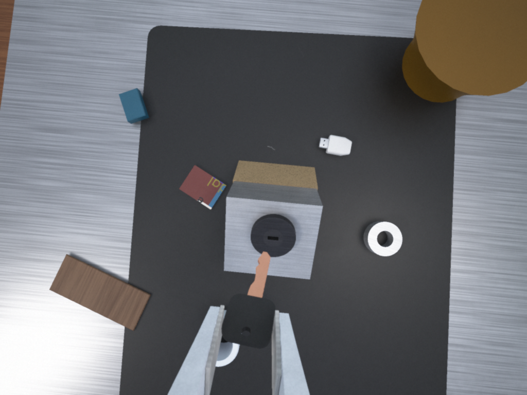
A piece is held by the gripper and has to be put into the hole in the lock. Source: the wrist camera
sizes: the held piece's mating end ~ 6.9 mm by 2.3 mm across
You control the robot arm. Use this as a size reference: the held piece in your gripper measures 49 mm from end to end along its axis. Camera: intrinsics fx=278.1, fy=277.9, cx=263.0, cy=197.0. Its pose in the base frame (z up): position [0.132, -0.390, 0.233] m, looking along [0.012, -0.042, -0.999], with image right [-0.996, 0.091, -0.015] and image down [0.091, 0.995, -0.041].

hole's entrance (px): (273, 238)
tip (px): (265, 253)
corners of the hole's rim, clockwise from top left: (267, 236), (278, 237), (278, 240), (267, 239)
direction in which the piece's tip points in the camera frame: [0.18, -0.58, 0.80]
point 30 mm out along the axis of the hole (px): (272, 265)
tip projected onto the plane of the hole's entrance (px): (267, 227)
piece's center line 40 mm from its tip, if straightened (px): (260, 307)

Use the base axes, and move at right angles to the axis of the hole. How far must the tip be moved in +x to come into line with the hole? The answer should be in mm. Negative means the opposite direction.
-3.2

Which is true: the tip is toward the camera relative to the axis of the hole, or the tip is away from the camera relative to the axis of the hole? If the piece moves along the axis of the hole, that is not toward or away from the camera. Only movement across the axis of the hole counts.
toward

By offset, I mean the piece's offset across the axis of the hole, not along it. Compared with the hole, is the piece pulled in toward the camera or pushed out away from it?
Pulled in

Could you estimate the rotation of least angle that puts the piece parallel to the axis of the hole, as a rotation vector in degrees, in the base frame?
[13, -8, 3]

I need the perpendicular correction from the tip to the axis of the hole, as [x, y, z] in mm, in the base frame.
[-3.2, 7.9, -3.2]

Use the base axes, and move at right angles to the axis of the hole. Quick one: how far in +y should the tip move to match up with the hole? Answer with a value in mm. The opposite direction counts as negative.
7.9

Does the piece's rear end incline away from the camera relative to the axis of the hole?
yes

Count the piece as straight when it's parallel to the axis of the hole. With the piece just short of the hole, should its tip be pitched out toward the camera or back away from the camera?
Back away from the camera

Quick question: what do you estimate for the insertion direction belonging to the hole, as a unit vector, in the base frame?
[-0.08, -0.41, -0.91]

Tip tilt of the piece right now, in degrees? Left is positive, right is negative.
-7°

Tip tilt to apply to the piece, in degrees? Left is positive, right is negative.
+7°
